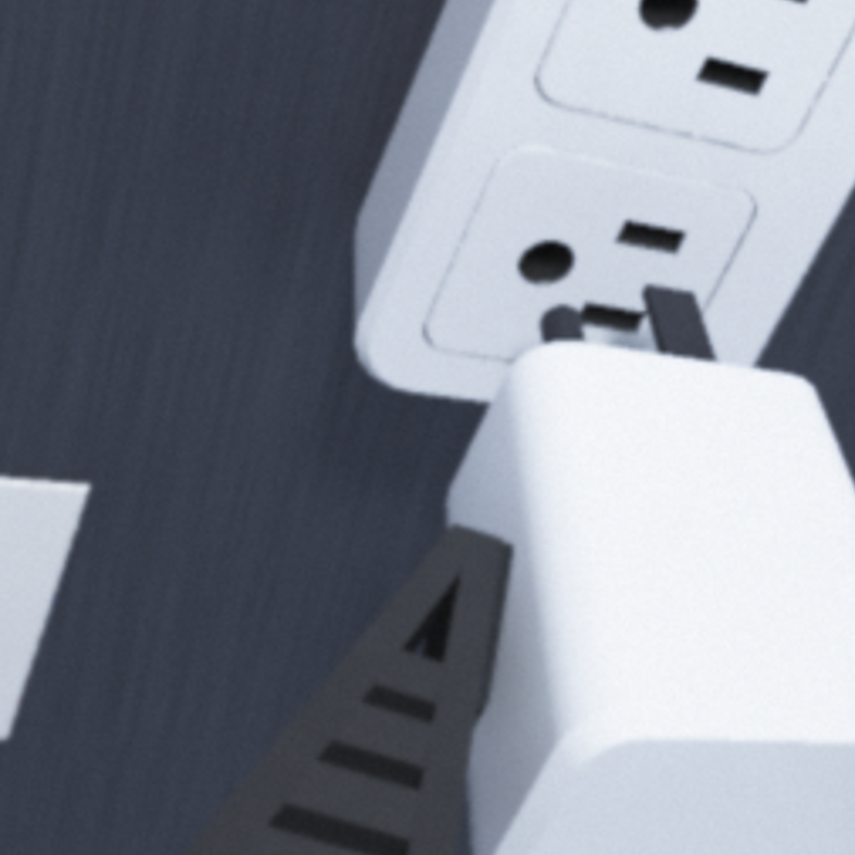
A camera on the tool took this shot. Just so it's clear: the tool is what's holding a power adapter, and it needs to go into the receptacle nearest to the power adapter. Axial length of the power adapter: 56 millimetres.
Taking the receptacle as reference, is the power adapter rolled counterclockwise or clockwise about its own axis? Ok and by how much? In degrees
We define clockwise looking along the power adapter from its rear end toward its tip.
0°
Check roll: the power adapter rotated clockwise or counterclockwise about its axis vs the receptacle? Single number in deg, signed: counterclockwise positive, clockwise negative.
0
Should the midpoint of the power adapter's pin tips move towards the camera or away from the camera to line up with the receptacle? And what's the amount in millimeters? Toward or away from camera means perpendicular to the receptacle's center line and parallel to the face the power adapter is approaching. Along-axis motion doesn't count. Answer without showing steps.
Towards, 2.7 mm
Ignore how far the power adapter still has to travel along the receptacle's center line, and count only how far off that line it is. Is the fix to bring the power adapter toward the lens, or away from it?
Toward the lens, 2.7 mm.
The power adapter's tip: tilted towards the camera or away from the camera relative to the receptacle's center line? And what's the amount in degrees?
0°
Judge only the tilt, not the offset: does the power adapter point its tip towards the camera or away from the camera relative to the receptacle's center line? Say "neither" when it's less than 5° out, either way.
neither
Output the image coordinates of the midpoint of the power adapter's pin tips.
(606, 325)
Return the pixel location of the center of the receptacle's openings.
(592, 271)
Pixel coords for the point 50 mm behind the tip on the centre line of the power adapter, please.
(711, 763)
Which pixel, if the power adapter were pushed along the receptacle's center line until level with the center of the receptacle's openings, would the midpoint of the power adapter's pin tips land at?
(597, 287)
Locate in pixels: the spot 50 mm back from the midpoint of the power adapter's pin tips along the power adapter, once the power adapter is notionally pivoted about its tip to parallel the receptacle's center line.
(710, 763)
